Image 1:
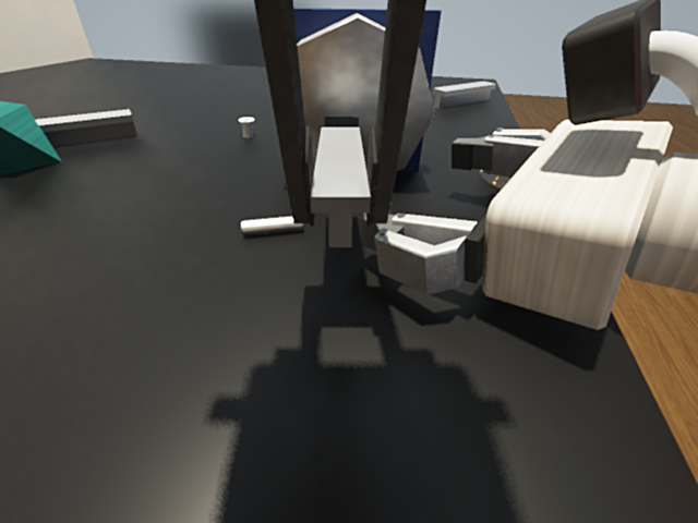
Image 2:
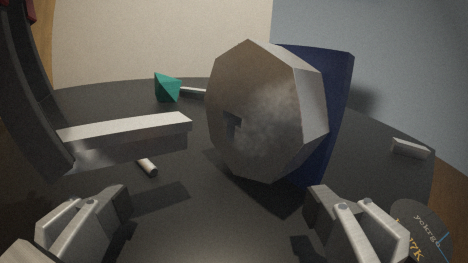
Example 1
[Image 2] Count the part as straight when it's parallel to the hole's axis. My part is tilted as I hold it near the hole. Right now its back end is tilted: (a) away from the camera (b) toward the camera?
b
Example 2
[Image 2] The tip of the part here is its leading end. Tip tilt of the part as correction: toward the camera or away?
As correction, the tip should be tilted 1.8° toward the camera.
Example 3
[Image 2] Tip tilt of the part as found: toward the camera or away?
As found, the tip is tilted 1.8° away from the camera.
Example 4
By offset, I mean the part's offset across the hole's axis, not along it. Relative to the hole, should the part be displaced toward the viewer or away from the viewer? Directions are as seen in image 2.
Away from the viewer
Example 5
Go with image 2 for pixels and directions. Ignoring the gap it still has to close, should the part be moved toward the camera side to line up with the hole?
No
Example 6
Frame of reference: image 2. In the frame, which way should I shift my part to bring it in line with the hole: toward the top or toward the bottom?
bottom
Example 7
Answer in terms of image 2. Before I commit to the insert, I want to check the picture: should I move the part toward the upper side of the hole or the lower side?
Move it toward the lower side in the picture.
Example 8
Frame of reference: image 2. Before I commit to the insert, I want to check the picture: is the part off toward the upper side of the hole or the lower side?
It's off toward the upper side in the picture.
